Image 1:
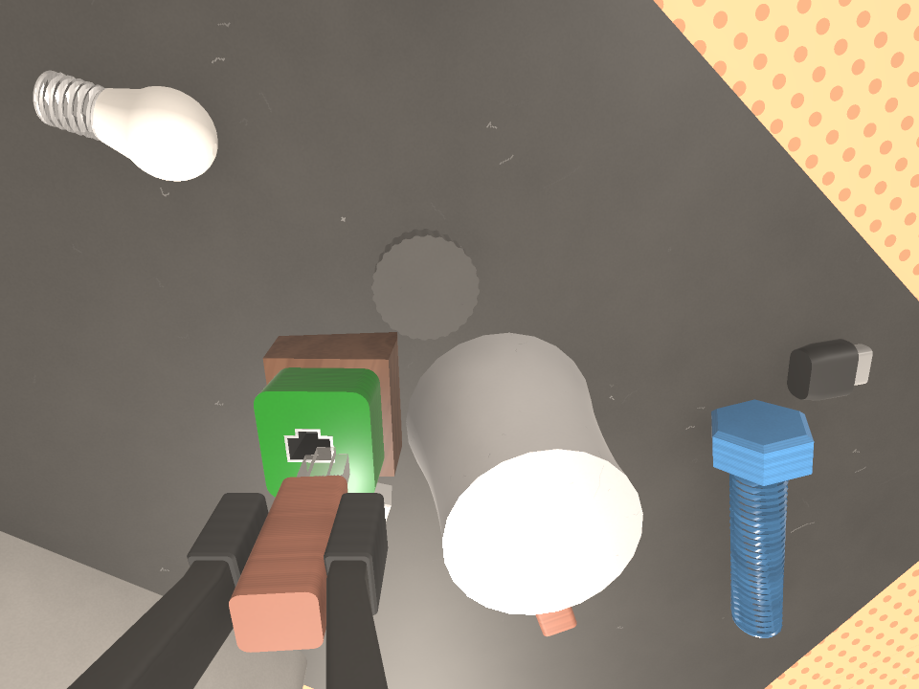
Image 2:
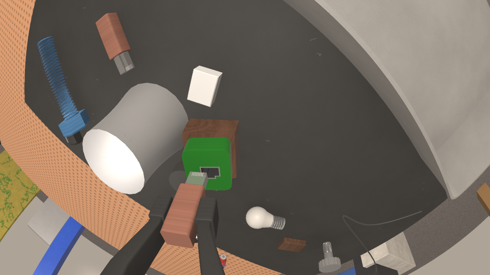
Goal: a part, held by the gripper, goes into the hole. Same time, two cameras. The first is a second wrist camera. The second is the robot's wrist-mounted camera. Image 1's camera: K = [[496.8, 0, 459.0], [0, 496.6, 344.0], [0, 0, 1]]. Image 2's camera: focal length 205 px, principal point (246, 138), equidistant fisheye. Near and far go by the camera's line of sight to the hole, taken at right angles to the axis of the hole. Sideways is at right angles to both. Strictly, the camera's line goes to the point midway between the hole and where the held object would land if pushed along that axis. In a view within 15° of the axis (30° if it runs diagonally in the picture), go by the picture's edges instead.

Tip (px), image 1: (328, 464)
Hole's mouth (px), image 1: (309, 449)
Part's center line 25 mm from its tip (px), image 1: (308, 526)
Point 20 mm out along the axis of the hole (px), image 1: (285, 493)
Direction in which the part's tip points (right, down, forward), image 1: [-0.06, -0.35, 0.94]
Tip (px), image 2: (199, 175)
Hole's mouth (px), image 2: (210, 171)
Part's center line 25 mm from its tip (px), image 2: (189, 203)
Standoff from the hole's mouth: 5.5 mm
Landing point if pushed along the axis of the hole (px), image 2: (200, 170)
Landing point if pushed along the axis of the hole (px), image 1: (333, 453)
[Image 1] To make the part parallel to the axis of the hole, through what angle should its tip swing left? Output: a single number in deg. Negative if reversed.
-4
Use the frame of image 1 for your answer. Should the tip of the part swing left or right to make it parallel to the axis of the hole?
Right
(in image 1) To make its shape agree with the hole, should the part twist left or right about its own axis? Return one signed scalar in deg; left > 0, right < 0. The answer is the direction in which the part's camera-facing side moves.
0
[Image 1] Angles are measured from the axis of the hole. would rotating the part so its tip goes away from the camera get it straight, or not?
no
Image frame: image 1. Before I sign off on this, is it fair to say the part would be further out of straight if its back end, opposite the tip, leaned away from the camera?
No
